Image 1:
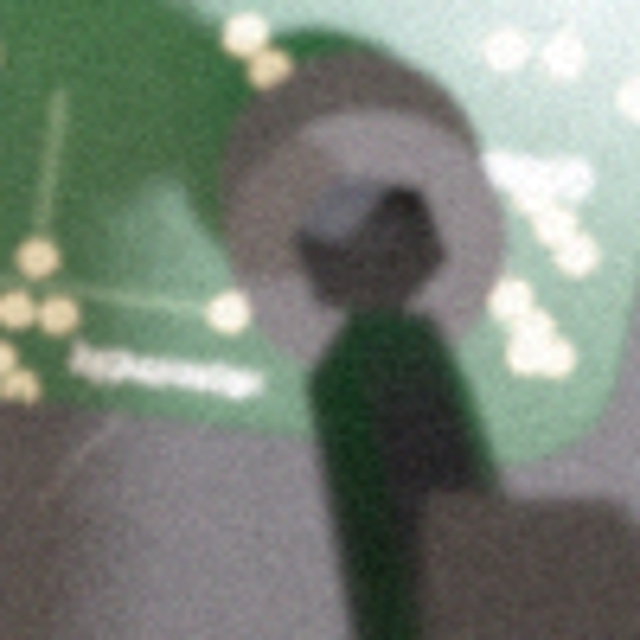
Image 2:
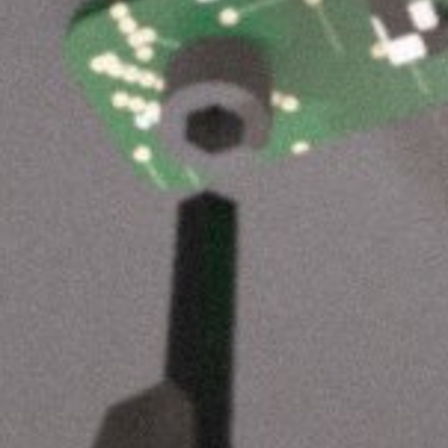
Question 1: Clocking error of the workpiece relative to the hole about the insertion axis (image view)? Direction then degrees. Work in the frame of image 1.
CCW 8 deg

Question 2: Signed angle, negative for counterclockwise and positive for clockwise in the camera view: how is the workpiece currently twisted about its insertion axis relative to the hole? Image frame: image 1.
-8°

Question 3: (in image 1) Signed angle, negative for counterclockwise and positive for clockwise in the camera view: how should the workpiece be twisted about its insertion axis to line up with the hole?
8°
